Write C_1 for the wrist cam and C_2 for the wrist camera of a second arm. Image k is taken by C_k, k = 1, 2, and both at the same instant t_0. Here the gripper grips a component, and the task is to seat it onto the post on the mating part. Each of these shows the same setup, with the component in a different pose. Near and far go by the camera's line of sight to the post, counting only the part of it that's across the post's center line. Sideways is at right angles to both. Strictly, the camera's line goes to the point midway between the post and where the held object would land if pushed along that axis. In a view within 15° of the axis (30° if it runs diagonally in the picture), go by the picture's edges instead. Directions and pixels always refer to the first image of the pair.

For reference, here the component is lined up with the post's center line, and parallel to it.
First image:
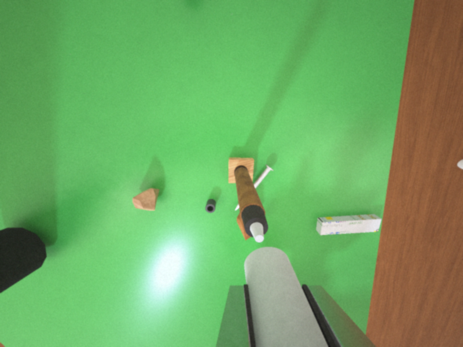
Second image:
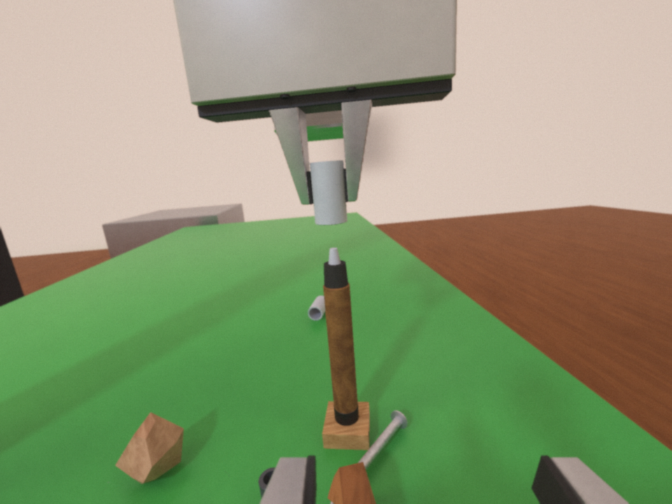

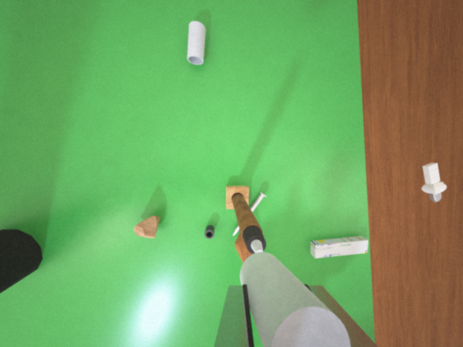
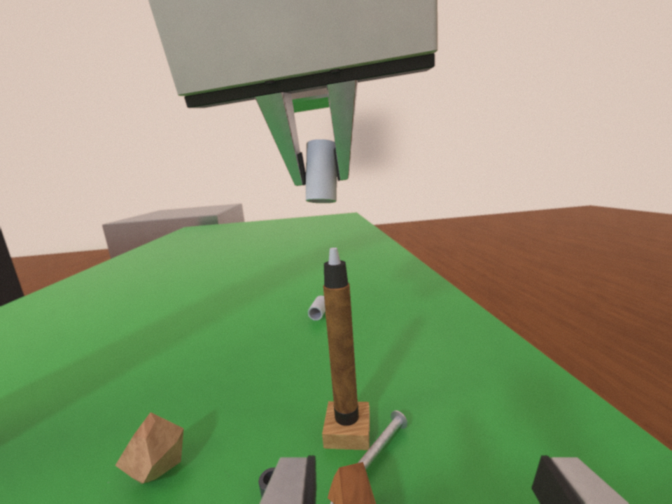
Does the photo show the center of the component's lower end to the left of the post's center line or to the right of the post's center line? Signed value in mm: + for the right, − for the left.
-3.0
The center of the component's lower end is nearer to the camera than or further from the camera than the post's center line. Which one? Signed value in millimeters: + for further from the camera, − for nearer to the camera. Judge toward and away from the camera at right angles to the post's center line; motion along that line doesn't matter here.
-10.8

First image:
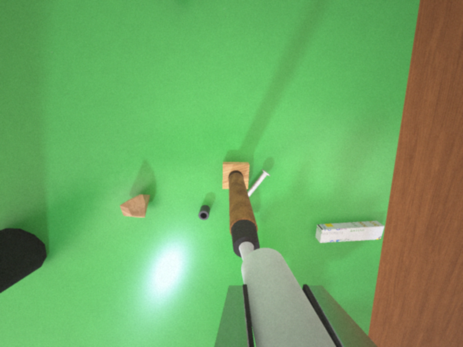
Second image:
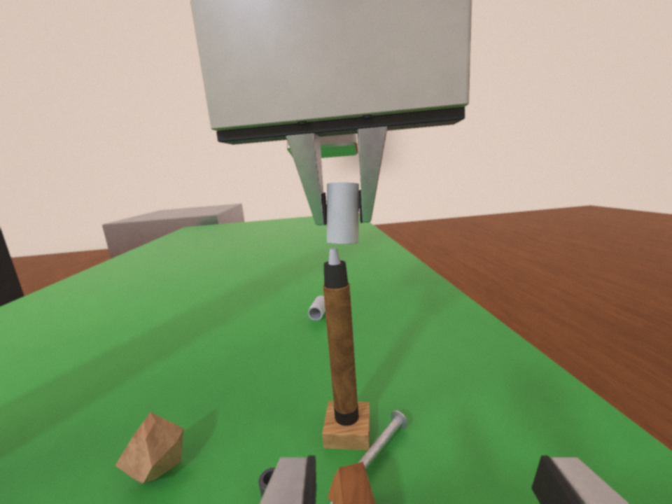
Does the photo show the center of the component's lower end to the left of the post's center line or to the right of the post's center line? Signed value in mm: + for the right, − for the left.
5.9

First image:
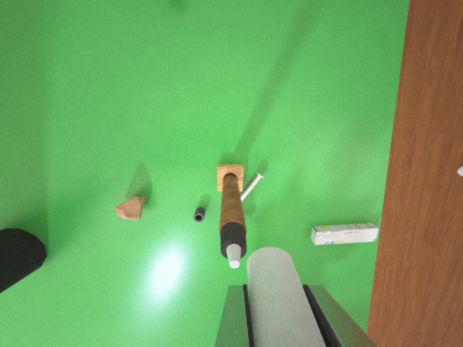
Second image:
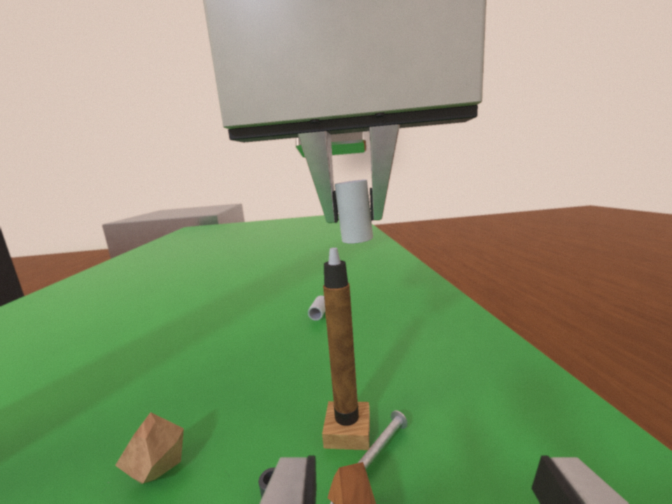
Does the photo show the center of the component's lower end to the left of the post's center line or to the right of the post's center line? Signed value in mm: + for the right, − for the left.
15.4
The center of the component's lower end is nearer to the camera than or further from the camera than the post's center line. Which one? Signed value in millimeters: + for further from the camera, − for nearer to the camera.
-1.8

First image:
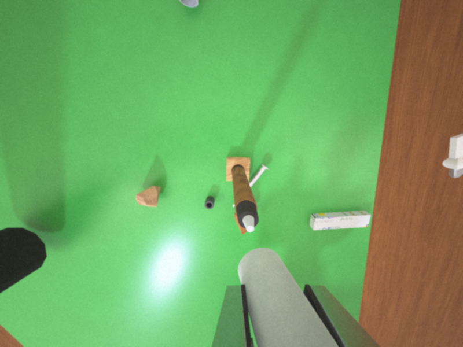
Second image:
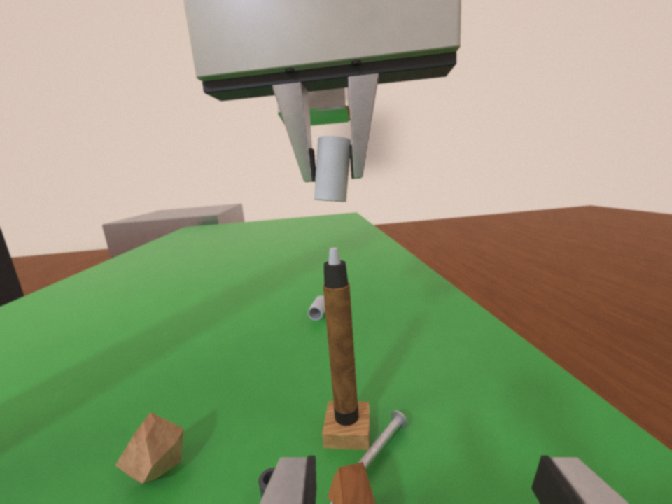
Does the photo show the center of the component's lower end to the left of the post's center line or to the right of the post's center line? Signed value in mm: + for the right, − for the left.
0.5
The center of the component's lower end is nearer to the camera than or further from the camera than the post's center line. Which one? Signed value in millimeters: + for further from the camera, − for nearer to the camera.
-2.0
